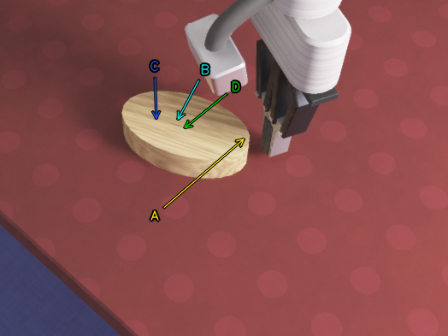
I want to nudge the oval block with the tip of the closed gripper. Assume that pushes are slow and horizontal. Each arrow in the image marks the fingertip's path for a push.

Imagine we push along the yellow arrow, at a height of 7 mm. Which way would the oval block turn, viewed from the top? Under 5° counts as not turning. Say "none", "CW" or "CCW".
CCW
